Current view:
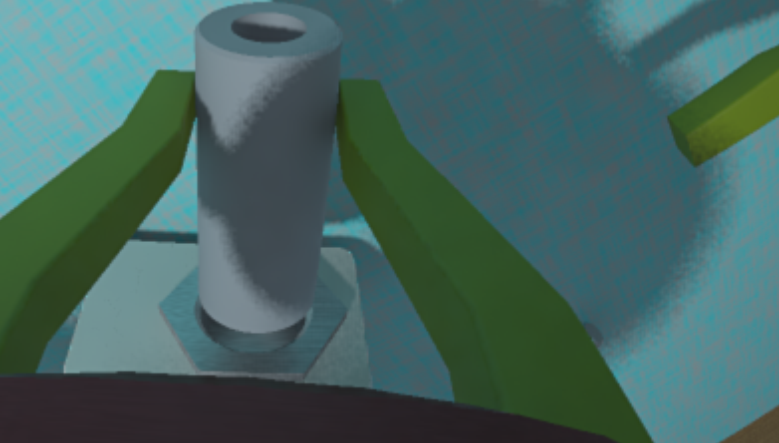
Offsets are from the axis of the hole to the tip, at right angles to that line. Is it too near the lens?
Yes

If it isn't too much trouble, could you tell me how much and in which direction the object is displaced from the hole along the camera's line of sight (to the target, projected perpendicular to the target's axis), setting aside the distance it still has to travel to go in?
10 mm toward the camera

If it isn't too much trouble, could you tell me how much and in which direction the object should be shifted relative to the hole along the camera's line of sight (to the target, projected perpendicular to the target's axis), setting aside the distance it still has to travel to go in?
10 mm away from the camera
